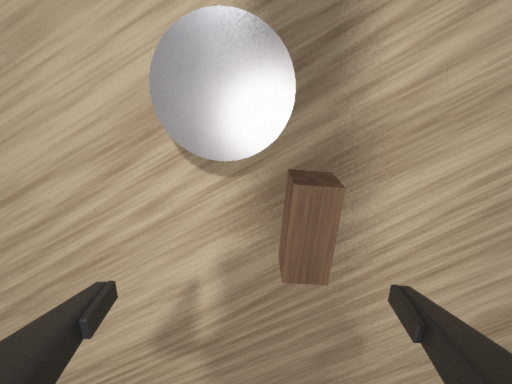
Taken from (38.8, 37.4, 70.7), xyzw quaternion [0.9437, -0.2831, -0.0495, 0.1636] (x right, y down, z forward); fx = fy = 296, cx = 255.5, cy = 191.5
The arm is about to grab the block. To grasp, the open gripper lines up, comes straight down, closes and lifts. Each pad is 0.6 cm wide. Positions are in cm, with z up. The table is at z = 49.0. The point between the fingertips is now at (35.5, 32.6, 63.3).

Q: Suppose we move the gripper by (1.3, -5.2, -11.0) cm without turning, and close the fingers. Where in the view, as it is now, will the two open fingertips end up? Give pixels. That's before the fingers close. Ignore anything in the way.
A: (252, 230) and (371, 232)

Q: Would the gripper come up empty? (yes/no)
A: no

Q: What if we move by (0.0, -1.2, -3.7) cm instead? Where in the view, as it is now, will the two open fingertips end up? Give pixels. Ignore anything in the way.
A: (174, 252) and (364, 255)

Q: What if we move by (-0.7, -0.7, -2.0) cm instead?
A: (139, 276) and (356, 279)
